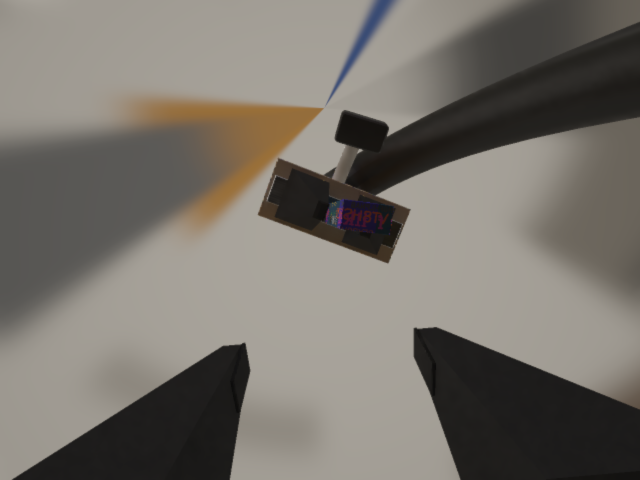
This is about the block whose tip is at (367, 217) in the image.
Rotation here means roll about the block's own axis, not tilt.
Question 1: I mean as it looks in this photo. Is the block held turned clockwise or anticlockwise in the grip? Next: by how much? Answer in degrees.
Anticlockwise, 13 degrees

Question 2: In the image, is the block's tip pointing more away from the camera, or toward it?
Toward

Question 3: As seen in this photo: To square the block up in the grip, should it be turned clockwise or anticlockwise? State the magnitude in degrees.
Clockwise, 13 degrees

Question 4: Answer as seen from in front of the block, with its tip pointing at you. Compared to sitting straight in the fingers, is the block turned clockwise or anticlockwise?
Anticlockwise
